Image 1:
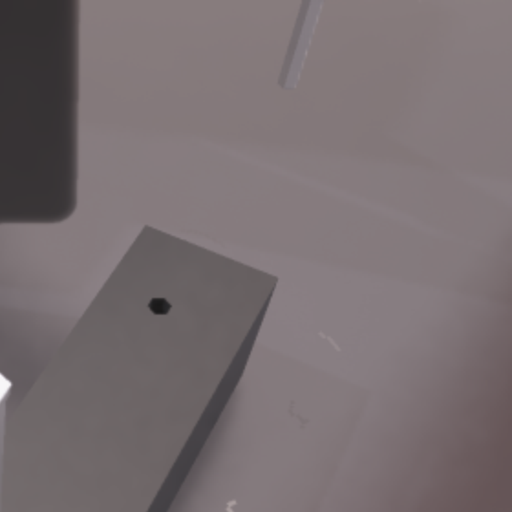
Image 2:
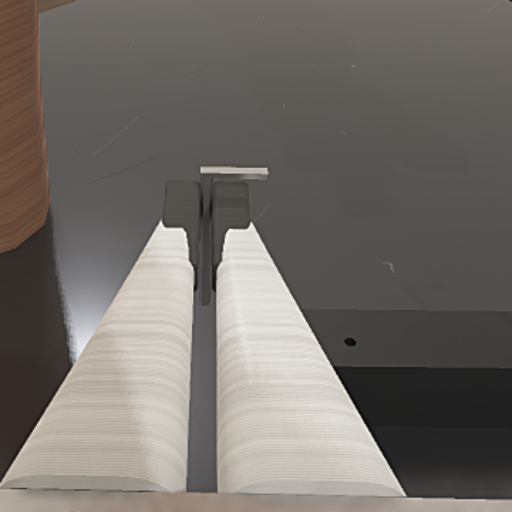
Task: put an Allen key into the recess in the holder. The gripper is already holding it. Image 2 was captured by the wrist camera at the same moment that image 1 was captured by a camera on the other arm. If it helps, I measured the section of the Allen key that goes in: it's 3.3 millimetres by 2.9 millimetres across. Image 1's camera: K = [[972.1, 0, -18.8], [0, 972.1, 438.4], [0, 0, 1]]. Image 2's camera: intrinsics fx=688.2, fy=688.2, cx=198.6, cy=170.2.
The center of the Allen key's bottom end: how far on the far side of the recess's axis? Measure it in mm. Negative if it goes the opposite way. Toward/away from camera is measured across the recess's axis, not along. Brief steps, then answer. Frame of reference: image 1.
Image 1: bottom at [287, 84], recess at [159, 306]
Image 2: bottom at [204, 302], recess at [350, 342]
Let g be the gap along the axis, d the offset away from image 1's camera, and s the offset to the right in image 1
s ≈ 9.8 mm
In image 1 it looks 39.1 mm out along the axis: 0.68 g + 0.73 d - 0.03 s = 39.1
In image 2 it looks 1.6 mm out along the axis: 0.72 g - 0.34 d + 0.6 s = 1.6
Solving: g = 13.6 mm, d = 41.3 mm
So: 41.3
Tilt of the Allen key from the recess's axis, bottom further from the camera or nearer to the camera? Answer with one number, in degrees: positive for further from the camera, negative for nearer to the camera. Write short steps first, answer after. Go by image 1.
If it were straight, the Allen key would be seen about 56° from end-on
It's seen about 56° from end-on
Its back end leans 56 - 56 = 0°
So: 0
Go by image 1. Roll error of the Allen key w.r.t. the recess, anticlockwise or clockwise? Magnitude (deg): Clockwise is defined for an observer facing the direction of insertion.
clockwise, 1 degree
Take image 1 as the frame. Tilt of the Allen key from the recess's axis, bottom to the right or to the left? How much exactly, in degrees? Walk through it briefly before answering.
Bottom at [287, 84]
10 mm back along its center line: [304, 28]
If it were straight, that would be at [304, 28]
The difference has a component of 0.0 px to the right
At about 6.62 px/mm, that's 0.0 / 6.62 = 0.0 mm
Its back end leans asin(0.0 / 10) = 0° that way
So: 0 degrees
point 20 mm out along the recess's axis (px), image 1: [182, 207]
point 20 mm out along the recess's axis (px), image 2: [359, 289]
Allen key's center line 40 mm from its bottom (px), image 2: [206, 182]
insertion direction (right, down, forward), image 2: [-0.01, 0.86, 0.52]
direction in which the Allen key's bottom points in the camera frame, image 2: [-0.01, 0.86, 0.52]
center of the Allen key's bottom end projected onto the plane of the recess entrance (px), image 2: [203, 338]
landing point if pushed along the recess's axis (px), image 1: [266, 151]
